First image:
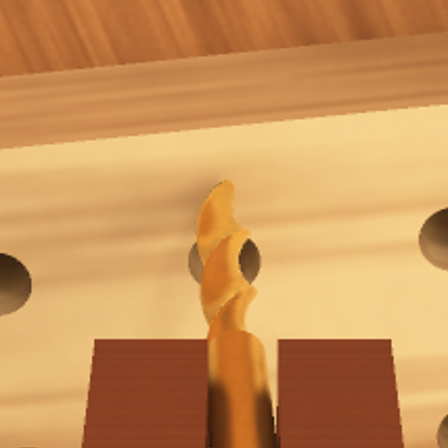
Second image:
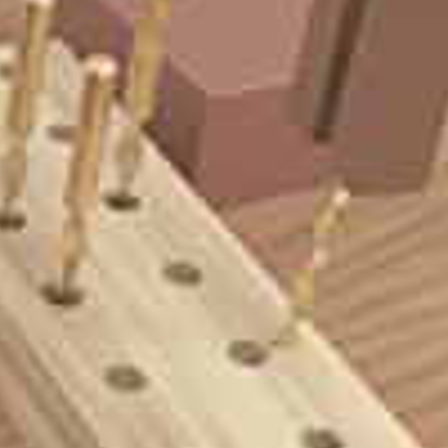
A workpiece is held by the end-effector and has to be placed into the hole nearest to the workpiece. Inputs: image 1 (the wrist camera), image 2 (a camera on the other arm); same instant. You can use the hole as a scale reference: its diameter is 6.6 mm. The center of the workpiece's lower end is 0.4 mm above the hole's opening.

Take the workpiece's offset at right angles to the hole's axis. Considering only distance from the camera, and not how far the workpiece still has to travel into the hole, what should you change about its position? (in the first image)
Move it farther from the camera
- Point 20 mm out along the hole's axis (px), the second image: (274,245)
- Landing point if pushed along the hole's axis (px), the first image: (220,201)
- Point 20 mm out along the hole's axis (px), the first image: (222,380)
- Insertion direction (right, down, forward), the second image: [-0.11, 0.82, 0.56]
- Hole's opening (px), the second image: (248,353)
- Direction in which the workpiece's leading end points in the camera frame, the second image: [-0.21, 0.80, 0.56]
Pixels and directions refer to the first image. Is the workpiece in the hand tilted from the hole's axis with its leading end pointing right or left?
Left
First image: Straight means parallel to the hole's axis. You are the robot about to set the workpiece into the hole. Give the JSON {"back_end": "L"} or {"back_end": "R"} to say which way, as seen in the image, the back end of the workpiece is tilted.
{"back_end": "R"}
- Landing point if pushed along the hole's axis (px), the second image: (284,348)
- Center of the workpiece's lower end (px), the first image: (220,203)
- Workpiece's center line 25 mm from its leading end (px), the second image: (335,213)
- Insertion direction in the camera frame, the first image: [0.00, -0.38, 0.93]
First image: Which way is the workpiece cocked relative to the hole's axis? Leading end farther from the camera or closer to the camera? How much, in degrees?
Farther, 5°
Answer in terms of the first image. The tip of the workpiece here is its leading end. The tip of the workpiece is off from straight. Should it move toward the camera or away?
toward
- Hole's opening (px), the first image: (224,261)
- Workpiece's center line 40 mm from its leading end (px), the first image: (240,415)
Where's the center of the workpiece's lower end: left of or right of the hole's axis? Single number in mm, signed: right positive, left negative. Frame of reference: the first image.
-0.4
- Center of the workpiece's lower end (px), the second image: (284,346)
